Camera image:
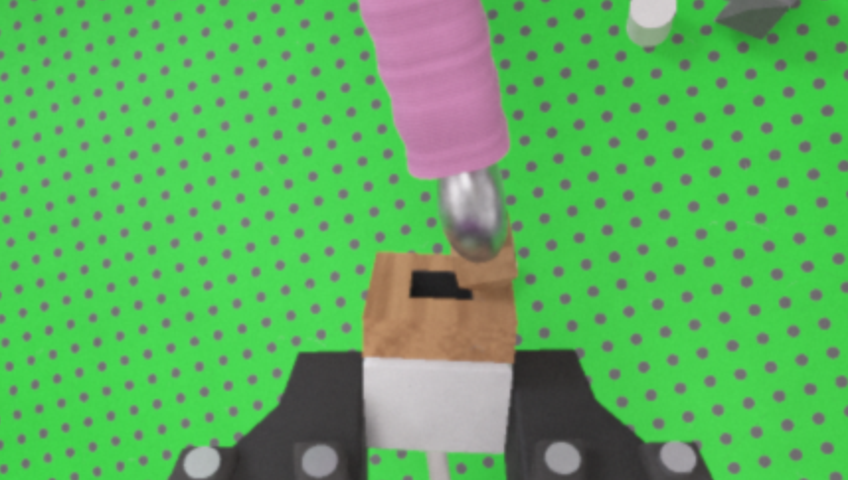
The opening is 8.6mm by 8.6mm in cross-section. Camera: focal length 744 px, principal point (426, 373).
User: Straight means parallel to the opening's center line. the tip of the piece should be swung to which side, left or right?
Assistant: left
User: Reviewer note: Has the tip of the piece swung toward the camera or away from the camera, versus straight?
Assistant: The tip has swung 13.2° away from the camera.
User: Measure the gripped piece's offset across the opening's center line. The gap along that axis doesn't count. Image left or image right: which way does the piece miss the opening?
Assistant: Image right
